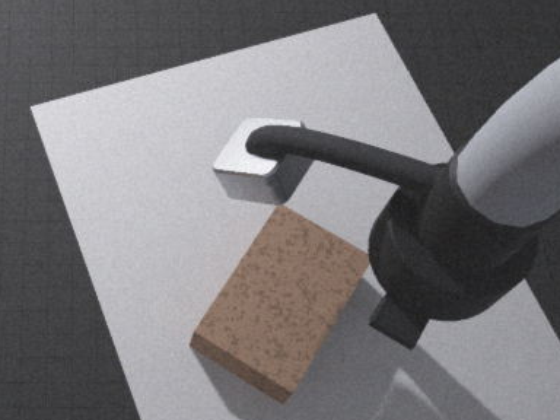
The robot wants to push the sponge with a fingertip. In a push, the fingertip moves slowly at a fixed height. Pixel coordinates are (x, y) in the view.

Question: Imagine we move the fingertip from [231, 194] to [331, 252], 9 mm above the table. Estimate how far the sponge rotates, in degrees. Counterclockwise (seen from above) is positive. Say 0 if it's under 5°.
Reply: -34
